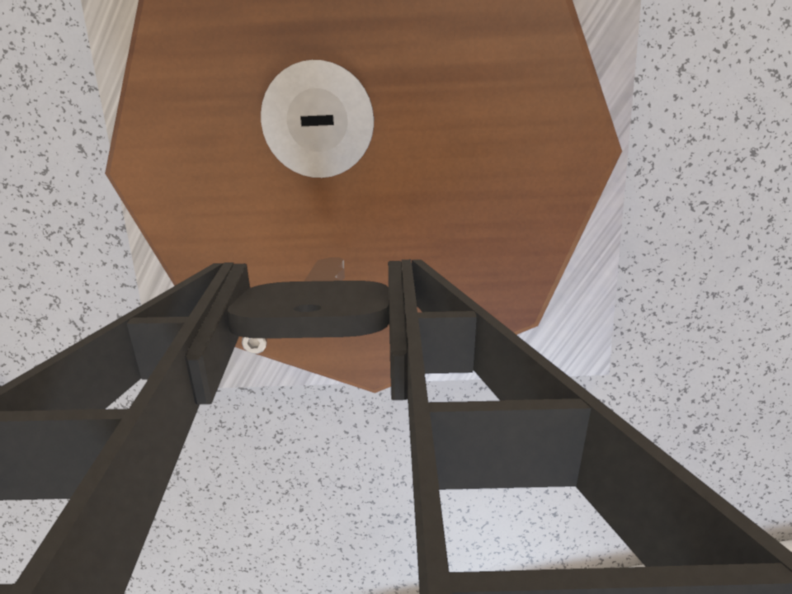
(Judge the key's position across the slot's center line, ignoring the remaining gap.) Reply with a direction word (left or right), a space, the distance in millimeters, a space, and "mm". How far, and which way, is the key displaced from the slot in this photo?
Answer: right 3.2 mm

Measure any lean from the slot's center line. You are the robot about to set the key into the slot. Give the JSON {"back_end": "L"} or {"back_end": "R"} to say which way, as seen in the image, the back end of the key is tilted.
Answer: {"back_end": "R"}

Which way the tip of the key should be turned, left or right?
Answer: It should be turned to the right.

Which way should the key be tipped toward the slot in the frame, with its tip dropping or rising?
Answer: rising

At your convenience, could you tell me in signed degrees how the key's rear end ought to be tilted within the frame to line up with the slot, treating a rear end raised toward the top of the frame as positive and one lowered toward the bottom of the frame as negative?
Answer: -5°

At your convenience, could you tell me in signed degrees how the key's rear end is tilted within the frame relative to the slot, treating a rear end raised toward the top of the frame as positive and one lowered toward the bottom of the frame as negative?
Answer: +5°

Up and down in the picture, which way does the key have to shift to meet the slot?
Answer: Up

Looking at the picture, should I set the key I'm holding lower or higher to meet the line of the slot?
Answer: higher

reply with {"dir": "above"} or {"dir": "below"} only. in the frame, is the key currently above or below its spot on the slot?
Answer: {"dir": "below"}
